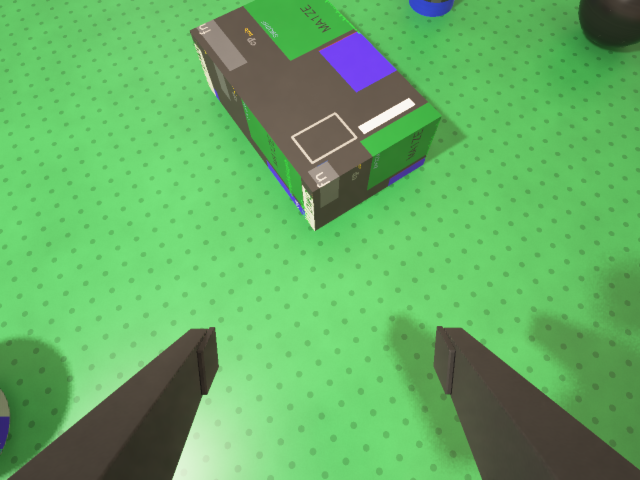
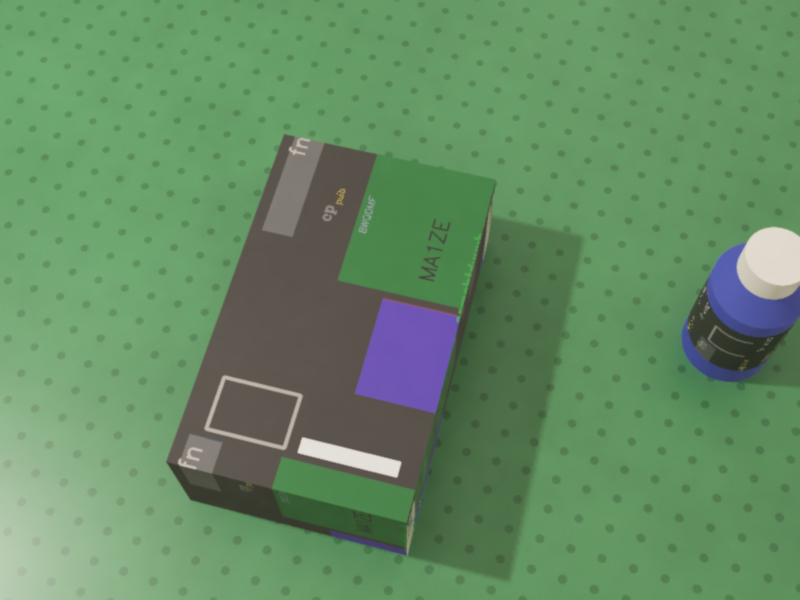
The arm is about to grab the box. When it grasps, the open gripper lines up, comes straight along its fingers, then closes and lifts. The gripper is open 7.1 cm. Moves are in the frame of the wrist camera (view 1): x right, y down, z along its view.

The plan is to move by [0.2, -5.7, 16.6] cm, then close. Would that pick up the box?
No

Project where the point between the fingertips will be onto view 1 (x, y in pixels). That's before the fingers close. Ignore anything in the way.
[324, 209]

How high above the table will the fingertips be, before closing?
2.0 cm

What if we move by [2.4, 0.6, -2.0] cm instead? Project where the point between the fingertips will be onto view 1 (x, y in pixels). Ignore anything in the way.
[411, 386]

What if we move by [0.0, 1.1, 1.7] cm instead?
[325, 364]
